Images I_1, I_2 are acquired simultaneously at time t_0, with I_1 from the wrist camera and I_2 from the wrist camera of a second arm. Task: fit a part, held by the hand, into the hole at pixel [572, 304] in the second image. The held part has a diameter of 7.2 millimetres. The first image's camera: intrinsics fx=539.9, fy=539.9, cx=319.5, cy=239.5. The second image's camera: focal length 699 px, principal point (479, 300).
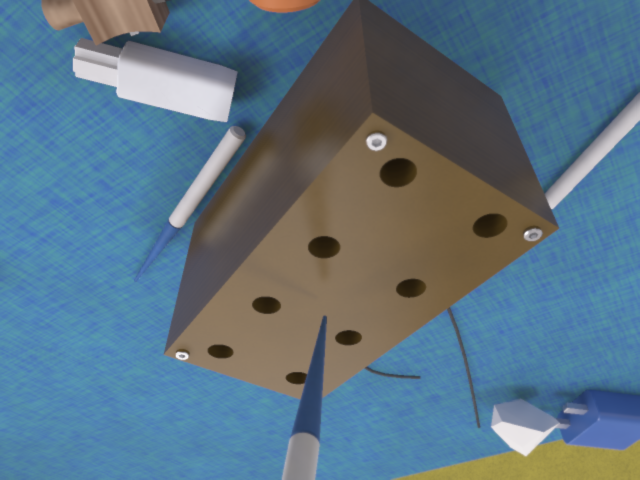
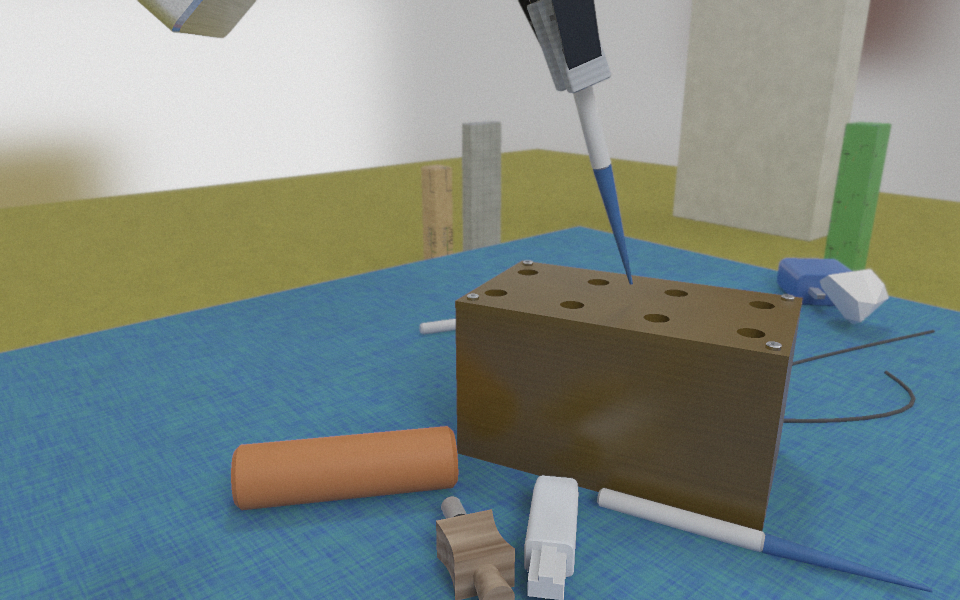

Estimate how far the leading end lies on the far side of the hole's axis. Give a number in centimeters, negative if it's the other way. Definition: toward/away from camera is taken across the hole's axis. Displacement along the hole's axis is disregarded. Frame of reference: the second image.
+0.77
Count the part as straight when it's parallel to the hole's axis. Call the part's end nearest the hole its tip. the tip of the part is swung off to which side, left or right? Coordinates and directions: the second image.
right
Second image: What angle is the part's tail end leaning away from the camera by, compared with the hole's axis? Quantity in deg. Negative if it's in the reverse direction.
-12
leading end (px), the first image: (324, 317)
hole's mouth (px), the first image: (324, 247)
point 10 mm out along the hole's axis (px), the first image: (324, 272)
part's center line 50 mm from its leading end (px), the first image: (305, 436)
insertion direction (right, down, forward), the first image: [0.00, -0.72, 0.70]
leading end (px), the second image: (631, 283)
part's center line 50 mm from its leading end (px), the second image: (602, 170)
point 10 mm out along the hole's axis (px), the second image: (573, 281)
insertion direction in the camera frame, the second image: [0.00, 0.95, 0.32]
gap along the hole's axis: 0.79 cm
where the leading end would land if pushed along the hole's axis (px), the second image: (629, 302)
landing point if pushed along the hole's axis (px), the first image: (324, 297)
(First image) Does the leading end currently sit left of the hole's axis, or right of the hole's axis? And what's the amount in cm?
right, 0.01 cm
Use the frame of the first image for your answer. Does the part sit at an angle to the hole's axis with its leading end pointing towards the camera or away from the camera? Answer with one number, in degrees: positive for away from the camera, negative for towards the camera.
+19
